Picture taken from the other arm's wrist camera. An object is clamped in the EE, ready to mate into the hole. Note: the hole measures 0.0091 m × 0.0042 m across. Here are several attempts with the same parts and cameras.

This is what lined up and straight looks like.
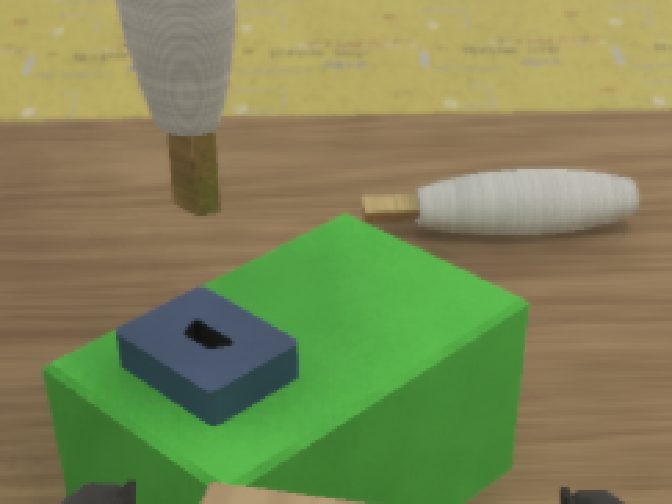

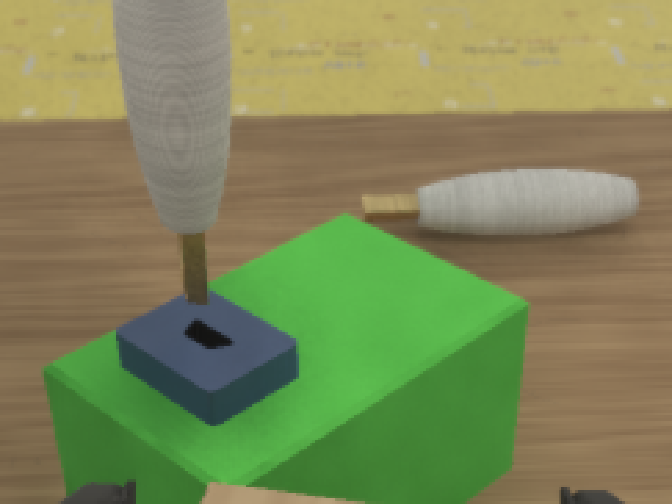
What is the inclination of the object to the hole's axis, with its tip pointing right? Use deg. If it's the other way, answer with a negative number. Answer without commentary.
-0.3
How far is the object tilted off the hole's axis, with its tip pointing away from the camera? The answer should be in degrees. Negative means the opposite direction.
0.5
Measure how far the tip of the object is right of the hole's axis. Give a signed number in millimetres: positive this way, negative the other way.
-1.0
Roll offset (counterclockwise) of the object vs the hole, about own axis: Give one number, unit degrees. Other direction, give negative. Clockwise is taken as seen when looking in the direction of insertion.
-31.7
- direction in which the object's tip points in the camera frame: [-0.01, 0.77, 0.64]

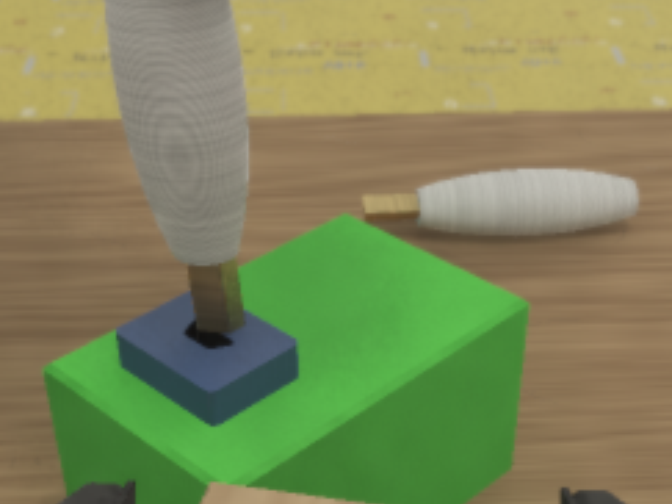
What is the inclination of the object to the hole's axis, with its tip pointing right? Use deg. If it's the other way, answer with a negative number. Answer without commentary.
3.6
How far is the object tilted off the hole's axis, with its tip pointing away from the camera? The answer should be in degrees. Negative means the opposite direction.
-3.6
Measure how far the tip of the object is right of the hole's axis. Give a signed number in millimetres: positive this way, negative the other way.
1.8
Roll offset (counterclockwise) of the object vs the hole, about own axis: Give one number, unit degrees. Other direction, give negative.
24.8
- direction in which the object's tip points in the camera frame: [0.07, 0.80, 0.59]

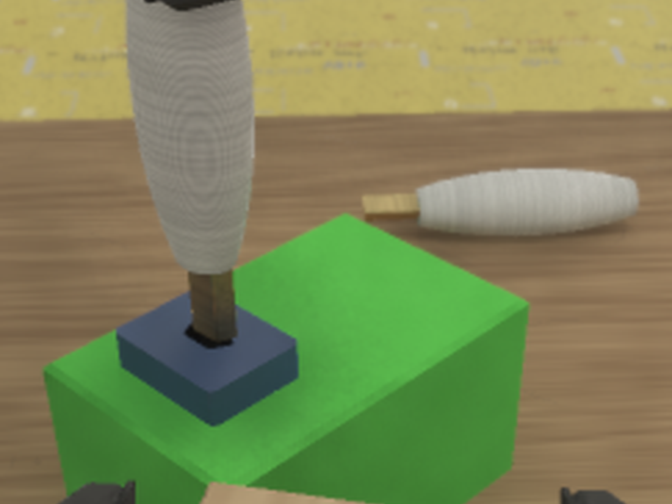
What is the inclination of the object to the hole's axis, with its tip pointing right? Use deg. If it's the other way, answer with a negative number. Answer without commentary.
0.0
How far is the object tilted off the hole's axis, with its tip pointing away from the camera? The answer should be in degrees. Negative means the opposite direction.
0.0
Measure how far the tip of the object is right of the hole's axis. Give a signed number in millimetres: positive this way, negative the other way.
1.0
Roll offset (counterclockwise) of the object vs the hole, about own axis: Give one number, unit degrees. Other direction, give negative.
2.0
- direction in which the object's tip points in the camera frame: [0.00, 0.77, 0.63]

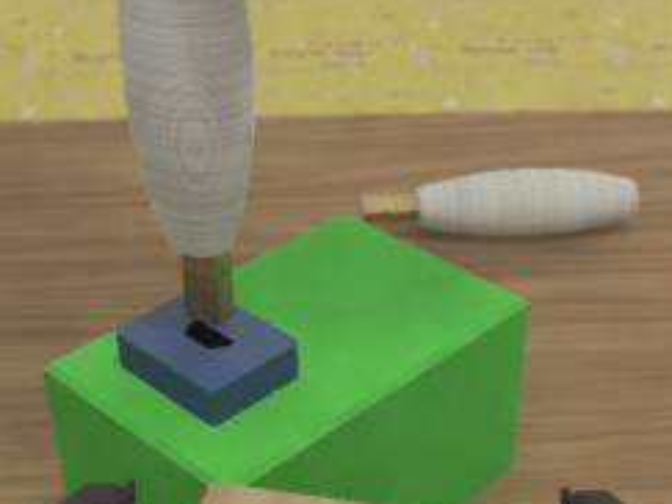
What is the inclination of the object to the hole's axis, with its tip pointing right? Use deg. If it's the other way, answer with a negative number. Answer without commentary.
-0.6
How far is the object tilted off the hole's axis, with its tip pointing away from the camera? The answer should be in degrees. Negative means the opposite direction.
0.0
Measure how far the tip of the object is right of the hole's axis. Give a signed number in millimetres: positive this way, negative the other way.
0.3
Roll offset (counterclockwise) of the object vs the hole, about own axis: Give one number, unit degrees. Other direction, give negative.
24.6
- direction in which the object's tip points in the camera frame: [-0.01, 0.77, 0.63]
